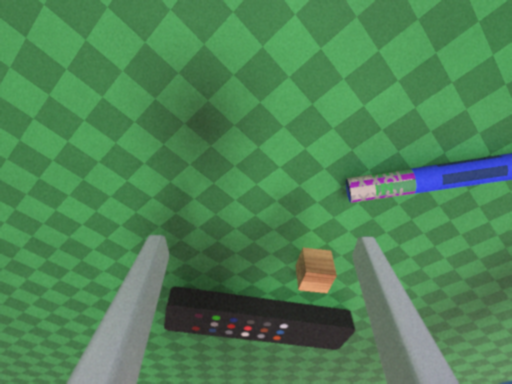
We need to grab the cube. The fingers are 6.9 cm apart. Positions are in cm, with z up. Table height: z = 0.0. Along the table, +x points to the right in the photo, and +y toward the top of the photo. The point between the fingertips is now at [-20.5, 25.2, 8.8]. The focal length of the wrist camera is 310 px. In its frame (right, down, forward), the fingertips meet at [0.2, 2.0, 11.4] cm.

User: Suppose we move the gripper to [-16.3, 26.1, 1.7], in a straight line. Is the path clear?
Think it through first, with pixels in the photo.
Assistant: Path of the gripper's tip: [261, 245] to [340, 129]
Height above the table: 8.8 cm to 1.7 cm
Nothing is in the way.
Answer: Yes.

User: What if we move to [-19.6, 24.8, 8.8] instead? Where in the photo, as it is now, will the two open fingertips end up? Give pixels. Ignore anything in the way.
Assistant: [194, 252] and [378, 253]

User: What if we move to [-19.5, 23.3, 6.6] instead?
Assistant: [206, 234] and [356, 235]
